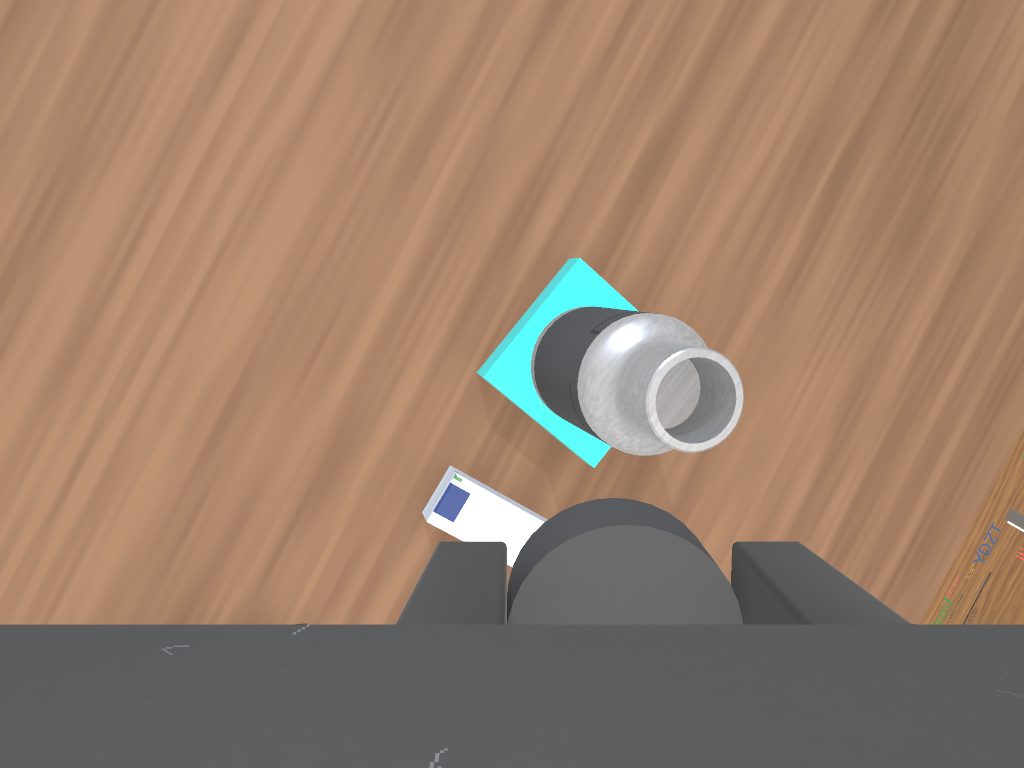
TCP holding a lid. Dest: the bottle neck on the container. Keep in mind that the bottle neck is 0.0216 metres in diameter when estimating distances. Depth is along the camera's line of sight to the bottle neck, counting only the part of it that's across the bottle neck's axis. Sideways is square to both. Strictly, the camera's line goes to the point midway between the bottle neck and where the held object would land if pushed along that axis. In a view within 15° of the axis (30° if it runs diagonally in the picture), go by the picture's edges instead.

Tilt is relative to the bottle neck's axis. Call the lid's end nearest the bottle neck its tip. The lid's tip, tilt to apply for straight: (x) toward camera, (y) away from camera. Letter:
x

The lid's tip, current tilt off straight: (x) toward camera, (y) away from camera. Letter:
y

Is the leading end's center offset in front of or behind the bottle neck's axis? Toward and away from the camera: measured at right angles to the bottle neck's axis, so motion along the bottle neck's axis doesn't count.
in front

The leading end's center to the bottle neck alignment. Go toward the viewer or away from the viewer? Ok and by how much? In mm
25.0 mm away

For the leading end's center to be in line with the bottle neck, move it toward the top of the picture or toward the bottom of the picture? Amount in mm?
34.0 mm up

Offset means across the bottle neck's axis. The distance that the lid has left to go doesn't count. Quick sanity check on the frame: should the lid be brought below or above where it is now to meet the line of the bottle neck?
Above
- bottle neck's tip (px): (696, 400)
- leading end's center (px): (611, 600)
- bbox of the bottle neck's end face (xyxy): [648, 349, 742, 450]
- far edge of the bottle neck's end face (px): (735, 424)
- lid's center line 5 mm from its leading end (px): (616, 615)
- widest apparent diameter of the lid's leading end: 211 px
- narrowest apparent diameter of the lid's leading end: 201 px
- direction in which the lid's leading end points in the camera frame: [0.00, -0.12, 0.99]
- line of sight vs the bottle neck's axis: 27.2°
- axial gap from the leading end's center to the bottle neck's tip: 57.2 mm
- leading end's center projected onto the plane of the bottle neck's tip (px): (509, 491)
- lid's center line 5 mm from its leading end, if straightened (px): (625, 615)
